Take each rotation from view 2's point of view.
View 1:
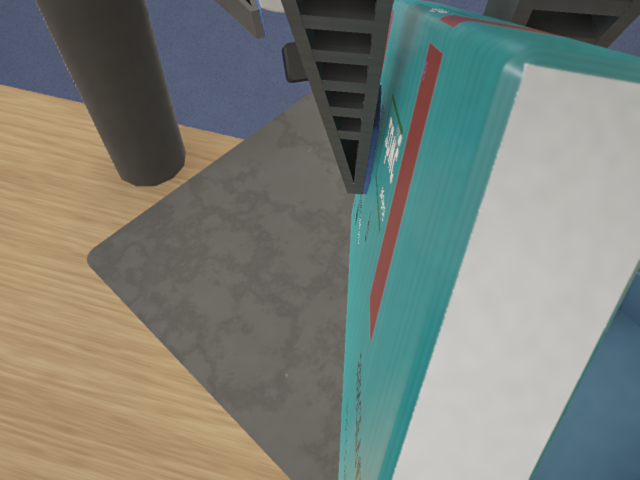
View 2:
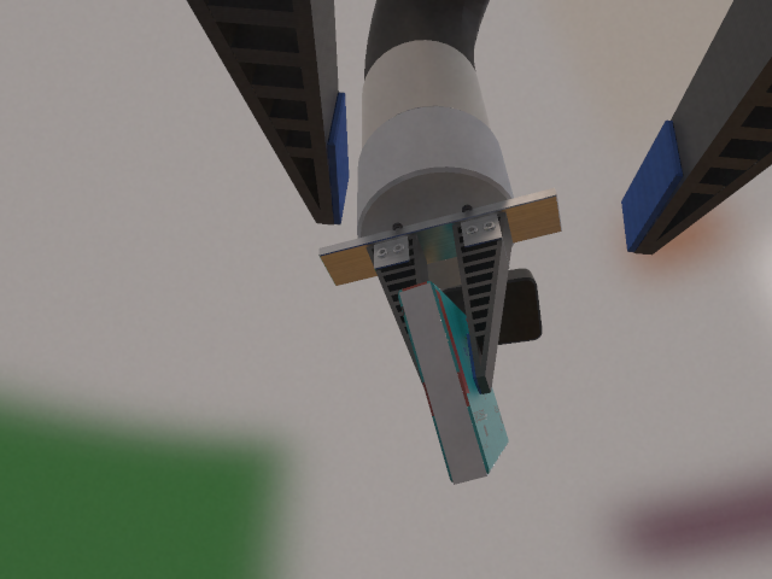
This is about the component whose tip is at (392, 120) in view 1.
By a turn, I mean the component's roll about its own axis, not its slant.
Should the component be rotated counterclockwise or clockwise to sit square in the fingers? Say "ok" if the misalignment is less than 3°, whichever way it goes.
Clockwise
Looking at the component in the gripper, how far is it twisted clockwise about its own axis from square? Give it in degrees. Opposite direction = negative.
-5
